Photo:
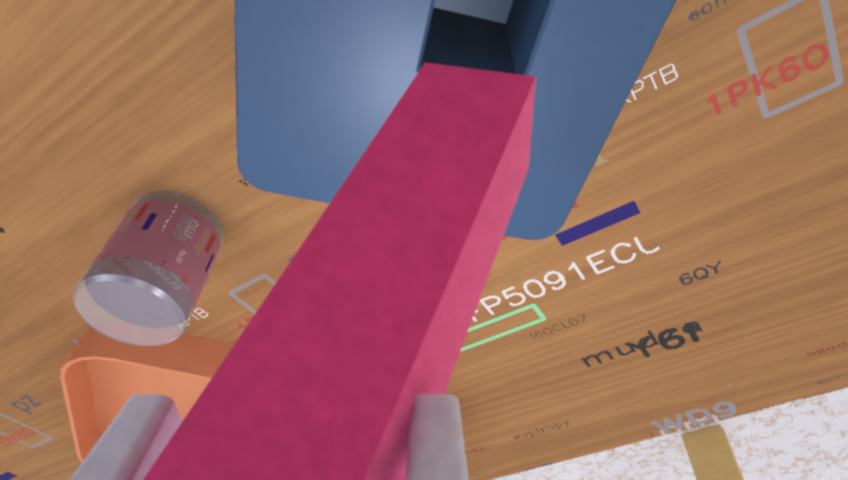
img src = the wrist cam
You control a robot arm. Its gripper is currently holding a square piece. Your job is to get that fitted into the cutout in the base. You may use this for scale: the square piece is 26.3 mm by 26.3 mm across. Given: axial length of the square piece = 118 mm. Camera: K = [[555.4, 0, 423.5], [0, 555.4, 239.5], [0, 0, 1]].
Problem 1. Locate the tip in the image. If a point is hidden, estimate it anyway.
[480, 114]
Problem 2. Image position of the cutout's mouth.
[484, 30]
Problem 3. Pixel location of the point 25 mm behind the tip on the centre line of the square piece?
[447, 180]
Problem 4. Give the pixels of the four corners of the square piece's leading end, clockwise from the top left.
[431, 65], [531, 77], [525, 160], [437, 145]
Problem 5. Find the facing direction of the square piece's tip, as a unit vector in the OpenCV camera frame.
[0.35, -0.71, 0.61]
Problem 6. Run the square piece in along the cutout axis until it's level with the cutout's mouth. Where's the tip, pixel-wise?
[476, 64]
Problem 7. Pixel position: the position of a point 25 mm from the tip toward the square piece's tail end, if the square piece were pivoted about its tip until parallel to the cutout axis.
[485, 173]
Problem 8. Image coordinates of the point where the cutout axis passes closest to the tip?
[490, 77]
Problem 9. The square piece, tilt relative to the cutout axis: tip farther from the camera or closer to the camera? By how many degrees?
4.1° closer
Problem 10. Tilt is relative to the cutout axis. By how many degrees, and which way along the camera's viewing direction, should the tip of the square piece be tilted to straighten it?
4.1° away from the camera
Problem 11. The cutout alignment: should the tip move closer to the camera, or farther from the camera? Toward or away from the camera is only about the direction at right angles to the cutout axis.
closer
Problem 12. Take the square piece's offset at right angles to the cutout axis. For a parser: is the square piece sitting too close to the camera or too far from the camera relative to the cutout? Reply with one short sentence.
It is too far from the camera.
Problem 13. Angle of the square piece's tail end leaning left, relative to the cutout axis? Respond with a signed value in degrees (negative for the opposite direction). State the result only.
19.6
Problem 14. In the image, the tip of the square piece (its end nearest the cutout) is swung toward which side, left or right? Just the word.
right
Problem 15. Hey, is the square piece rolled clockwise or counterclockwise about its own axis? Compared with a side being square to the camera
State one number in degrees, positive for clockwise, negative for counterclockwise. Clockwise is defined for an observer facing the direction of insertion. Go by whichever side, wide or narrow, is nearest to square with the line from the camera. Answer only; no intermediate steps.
-22.2
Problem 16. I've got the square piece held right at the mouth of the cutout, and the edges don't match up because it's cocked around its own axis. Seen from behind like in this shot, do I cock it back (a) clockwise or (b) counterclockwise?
a
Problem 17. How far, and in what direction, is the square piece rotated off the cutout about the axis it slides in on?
15.3 degrees counterclockwise
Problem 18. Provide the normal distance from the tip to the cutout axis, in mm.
9.9
